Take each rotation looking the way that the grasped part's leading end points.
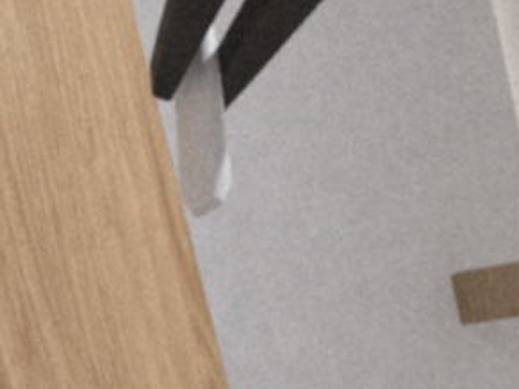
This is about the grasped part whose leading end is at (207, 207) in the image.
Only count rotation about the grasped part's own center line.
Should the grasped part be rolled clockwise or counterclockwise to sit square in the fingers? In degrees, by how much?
Clockwise, 24°

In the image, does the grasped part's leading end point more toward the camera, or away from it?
Toward
